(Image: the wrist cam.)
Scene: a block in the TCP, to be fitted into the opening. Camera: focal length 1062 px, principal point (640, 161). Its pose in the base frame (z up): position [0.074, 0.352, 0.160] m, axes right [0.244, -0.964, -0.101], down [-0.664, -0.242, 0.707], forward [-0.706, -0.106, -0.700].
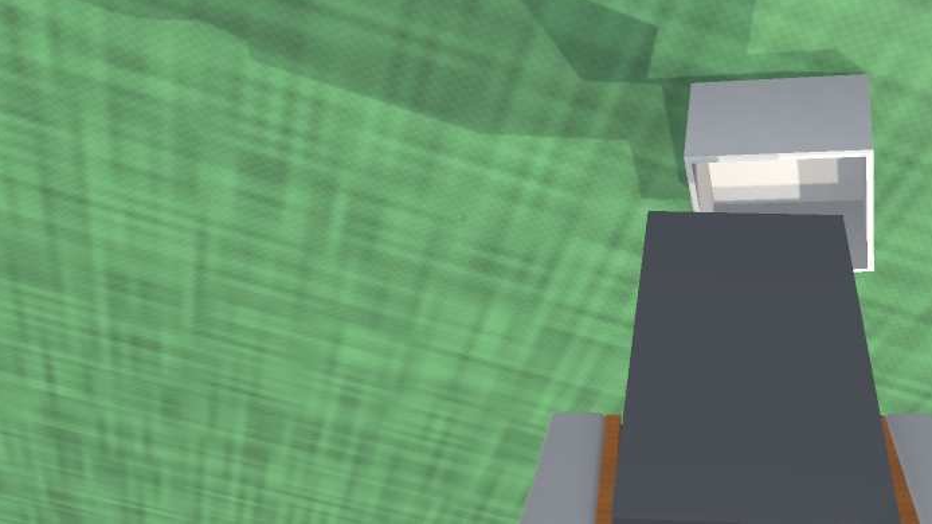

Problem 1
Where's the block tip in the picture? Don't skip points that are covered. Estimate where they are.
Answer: (741, 291)
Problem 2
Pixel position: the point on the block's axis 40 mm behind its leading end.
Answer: (746, 467)
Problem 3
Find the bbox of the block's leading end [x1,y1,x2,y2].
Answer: [648, 209, 842, 367]
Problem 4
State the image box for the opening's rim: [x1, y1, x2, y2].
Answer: [691, 156, 867, 271]
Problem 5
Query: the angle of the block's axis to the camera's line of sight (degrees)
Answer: 35°
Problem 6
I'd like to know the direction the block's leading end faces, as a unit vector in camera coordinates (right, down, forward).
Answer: [0.07, -0.48, 0.88]
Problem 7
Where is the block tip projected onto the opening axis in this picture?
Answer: (781, 342)
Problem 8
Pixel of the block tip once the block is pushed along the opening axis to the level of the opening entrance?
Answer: (747, 166)
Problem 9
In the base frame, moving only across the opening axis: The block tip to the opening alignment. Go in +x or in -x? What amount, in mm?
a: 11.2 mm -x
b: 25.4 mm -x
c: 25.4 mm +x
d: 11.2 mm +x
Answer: a
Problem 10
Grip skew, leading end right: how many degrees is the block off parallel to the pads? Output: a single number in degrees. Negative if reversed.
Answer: 3
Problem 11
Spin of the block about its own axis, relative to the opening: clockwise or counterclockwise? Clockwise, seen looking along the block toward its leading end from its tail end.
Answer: clockwise
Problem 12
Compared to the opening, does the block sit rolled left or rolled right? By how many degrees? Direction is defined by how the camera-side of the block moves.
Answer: right, 7°
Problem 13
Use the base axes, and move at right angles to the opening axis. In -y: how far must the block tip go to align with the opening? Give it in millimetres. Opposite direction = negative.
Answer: 10.9
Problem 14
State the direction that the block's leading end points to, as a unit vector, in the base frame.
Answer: [-0.29, -0.04, -0.96]
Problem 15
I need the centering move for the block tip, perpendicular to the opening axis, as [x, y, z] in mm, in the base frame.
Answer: [-11.2, -10.9, 0.0]
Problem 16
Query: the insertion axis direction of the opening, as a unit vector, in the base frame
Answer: [0.00, 0.00, -1.00]
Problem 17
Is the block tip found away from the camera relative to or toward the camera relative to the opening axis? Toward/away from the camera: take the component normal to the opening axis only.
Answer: toward
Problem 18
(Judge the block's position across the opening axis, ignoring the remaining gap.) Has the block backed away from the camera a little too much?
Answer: No
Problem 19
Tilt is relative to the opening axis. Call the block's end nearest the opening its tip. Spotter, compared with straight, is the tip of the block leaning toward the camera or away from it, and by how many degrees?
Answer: Away from the camera, 17°
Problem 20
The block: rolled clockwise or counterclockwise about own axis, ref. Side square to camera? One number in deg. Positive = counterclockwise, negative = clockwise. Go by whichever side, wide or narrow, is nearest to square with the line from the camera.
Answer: -3
